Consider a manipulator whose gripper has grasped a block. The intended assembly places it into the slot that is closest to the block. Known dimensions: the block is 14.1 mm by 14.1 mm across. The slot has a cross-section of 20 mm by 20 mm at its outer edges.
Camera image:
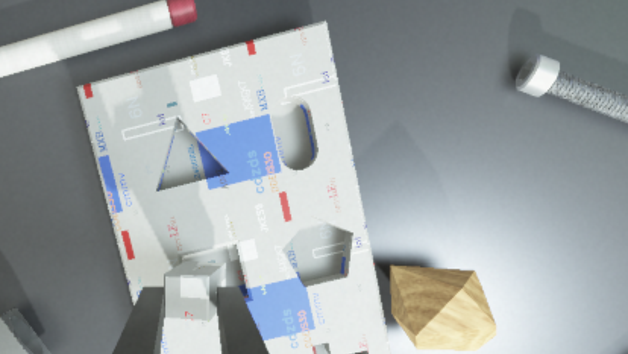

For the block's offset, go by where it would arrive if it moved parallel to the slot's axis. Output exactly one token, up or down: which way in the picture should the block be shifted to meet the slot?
up

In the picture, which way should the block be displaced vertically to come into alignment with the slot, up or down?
Up

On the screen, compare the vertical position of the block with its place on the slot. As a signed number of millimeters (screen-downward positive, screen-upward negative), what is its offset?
+0.9 mm

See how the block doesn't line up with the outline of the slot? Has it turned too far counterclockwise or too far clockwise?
clockwise

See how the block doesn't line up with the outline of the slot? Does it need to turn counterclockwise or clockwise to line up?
counterclockwise

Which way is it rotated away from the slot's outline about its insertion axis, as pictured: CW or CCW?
CW

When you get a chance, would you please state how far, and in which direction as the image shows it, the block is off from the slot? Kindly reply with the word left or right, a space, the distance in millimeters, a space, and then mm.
left 3.4 mm

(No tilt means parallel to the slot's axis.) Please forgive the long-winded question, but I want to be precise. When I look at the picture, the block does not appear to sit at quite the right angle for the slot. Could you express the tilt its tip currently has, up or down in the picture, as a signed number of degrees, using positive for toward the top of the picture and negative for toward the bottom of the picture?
+3°

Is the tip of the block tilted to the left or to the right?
The tip is tilted to the right.

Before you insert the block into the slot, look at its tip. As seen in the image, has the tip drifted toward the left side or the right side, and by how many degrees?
The right side, 12 degrees

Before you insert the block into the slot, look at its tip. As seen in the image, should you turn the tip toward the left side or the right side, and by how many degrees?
The left side, 12 degrees
